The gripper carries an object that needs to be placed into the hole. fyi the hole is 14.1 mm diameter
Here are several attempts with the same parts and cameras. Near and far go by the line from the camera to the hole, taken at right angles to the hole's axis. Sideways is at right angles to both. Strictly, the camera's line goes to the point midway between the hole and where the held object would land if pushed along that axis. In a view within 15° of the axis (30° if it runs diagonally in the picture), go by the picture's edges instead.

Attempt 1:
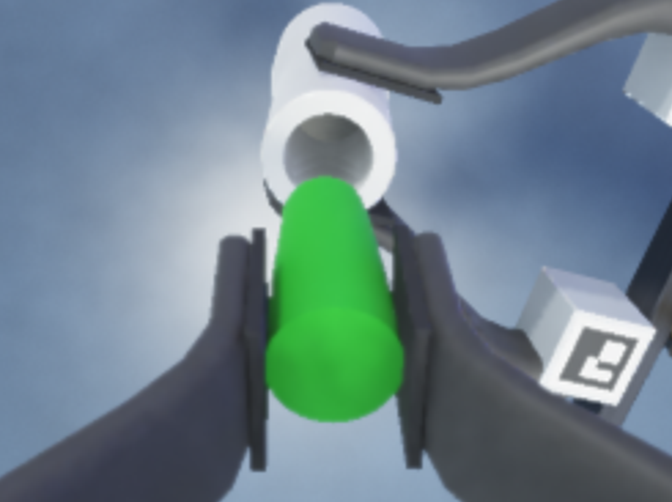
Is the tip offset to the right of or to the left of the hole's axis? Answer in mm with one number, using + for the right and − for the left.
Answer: -0.3

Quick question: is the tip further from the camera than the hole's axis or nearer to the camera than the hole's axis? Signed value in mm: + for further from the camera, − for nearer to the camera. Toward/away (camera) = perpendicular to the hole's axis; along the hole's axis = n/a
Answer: 0.0

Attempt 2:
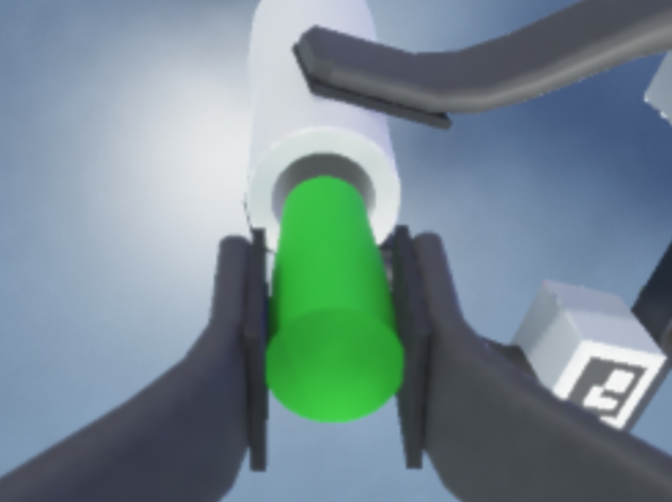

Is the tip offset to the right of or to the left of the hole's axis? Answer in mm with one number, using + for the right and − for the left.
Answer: 0.0

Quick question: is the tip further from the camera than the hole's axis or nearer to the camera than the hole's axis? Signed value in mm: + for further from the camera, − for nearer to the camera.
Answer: 0.0

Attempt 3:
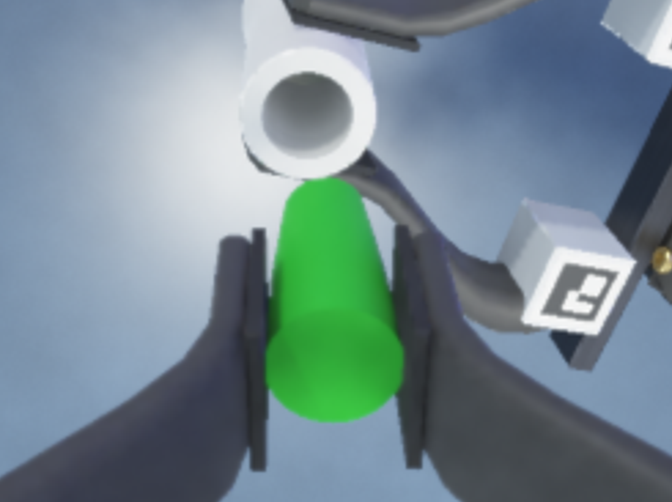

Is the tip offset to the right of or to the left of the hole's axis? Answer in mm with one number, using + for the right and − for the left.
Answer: 1.6

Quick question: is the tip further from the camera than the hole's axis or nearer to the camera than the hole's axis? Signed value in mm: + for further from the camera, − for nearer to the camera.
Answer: 3.4

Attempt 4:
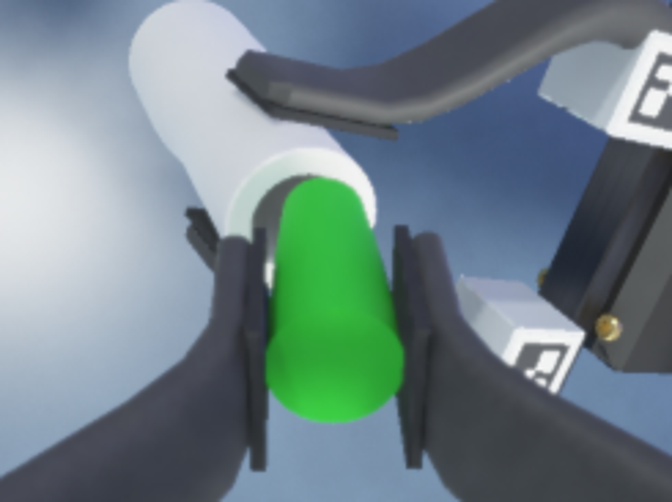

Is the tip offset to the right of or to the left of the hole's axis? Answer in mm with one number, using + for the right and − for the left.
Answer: 3.0

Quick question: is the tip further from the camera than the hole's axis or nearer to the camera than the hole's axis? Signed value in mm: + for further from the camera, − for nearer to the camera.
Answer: -0.1

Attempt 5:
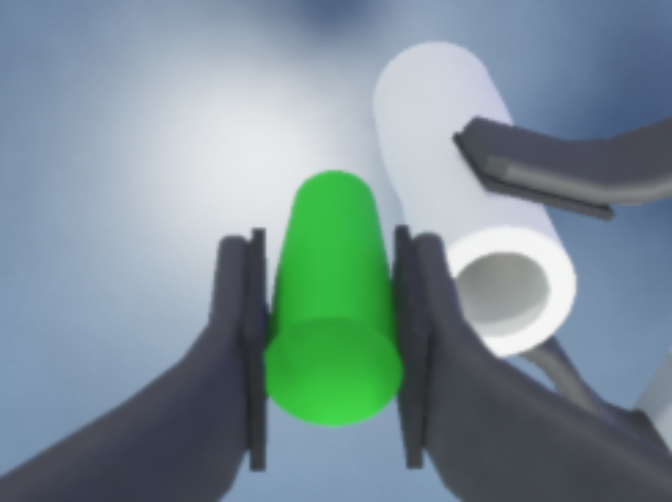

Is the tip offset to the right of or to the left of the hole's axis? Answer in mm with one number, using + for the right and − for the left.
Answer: -18.8

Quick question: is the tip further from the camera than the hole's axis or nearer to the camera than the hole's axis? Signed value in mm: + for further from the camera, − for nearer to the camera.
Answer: -19.4

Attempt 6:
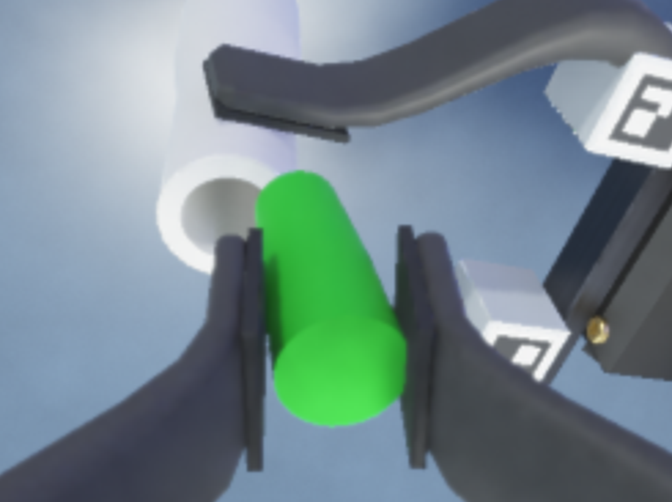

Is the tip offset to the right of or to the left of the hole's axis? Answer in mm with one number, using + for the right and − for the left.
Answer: 9.3

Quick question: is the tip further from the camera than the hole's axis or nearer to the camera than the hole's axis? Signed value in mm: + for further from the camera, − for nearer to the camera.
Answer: -10.0

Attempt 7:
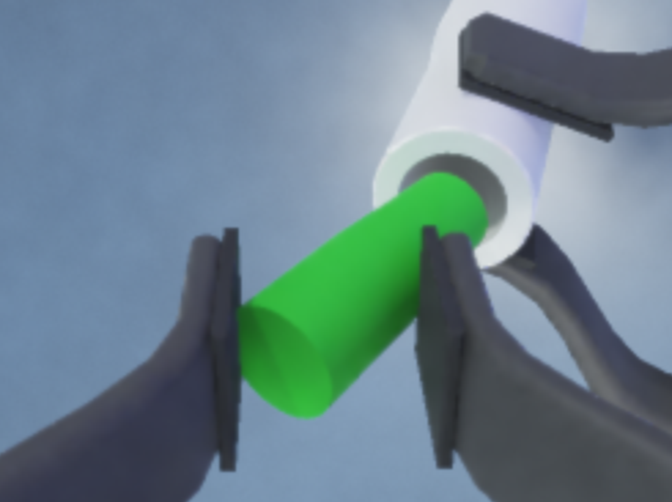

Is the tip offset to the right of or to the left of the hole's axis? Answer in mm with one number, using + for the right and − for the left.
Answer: 0.1

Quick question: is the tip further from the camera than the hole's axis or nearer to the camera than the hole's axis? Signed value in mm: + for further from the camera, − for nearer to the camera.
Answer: 0.1

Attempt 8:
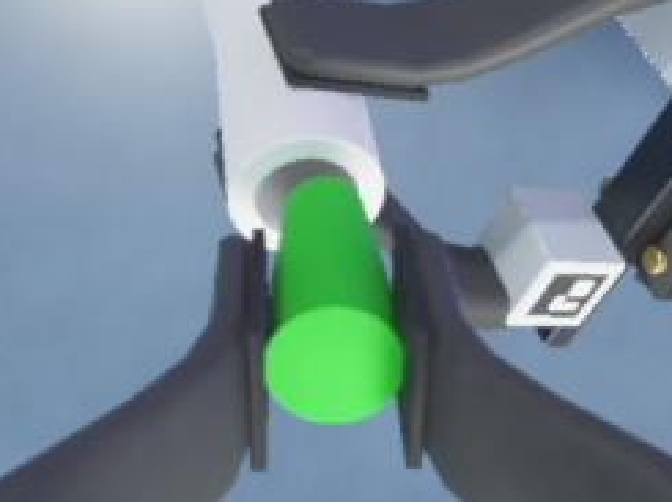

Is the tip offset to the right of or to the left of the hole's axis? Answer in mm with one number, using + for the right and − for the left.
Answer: 2.0

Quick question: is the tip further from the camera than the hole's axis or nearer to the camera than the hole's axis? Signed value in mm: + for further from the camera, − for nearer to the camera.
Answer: 0.3
